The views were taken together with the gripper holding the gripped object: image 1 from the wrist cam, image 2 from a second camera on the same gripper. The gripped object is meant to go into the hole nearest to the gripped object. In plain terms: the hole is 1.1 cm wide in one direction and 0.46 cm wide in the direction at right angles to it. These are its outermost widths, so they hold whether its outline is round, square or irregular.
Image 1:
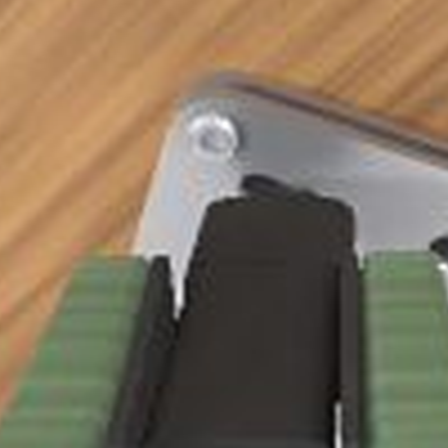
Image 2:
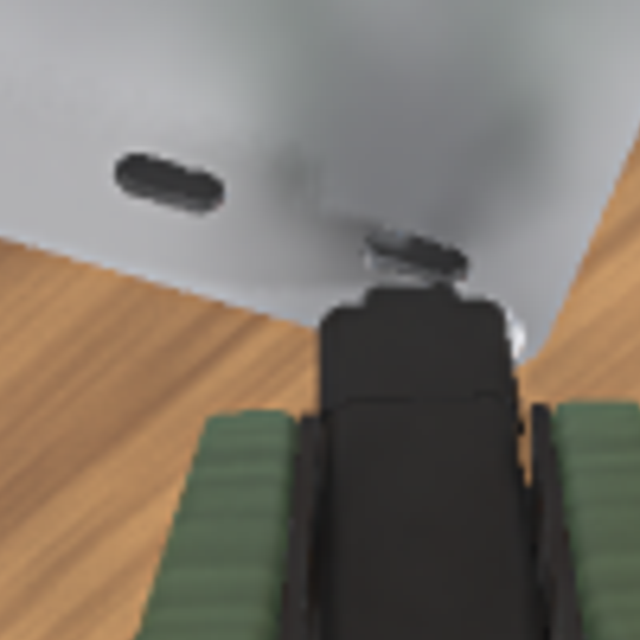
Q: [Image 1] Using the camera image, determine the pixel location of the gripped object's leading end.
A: (283, 202)
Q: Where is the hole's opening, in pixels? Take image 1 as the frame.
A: (279, 198)
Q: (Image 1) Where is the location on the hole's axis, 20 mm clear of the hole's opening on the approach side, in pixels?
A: (269, 282)
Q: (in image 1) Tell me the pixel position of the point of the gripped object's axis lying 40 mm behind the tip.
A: (249, 392)
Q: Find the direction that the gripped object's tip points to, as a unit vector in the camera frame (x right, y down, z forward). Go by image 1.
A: [0.03, -0.53, 0.85]
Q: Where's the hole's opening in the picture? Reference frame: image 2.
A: (417, 259)
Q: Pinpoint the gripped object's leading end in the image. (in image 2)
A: (410, 298)
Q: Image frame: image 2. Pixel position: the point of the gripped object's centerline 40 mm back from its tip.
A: (430, 582)
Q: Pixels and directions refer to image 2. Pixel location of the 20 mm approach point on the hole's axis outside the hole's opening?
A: (422, 369)
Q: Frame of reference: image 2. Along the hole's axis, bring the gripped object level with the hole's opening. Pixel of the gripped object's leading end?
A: (410, 275)
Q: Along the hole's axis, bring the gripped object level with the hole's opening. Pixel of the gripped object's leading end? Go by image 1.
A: (285, 185)
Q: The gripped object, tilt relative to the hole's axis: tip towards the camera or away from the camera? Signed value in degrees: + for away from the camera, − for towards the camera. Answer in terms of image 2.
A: -1.9
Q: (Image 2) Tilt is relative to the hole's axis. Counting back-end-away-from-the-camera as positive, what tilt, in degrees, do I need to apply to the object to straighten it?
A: -1.9 degrees
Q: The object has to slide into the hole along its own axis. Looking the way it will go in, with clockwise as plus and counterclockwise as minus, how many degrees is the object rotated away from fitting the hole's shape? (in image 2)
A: -21.0°
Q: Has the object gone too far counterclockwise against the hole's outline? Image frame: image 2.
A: Yes
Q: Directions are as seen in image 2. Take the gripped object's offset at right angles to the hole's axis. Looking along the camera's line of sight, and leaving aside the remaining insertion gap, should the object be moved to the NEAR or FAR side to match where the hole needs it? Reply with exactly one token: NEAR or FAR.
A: NEAR
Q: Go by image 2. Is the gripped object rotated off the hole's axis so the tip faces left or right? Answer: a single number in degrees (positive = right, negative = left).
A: -1.1
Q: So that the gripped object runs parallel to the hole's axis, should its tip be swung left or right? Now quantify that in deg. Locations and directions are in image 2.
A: Right, 1.1°
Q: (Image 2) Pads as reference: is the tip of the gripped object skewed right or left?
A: Left
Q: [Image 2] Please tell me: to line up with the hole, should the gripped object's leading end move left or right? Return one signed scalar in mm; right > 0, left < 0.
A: +1
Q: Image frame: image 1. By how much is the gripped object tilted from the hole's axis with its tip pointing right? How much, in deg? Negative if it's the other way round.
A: +1.4
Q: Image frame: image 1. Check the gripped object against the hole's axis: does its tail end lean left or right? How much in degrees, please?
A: Left, 1.4°
